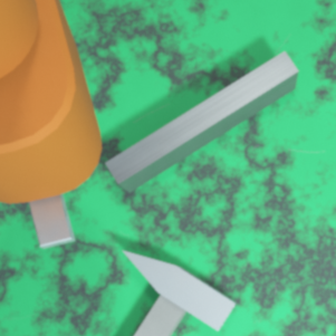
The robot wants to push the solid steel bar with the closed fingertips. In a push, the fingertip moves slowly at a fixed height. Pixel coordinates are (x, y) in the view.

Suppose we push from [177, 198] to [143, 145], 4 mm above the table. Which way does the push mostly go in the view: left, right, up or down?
up

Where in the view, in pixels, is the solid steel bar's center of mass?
[205, 124]

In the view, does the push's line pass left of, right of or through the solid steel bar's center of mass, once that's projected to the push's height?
Left of it

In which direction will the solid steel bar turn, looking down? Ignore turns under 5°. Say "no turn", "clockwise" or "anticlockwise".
clockwise
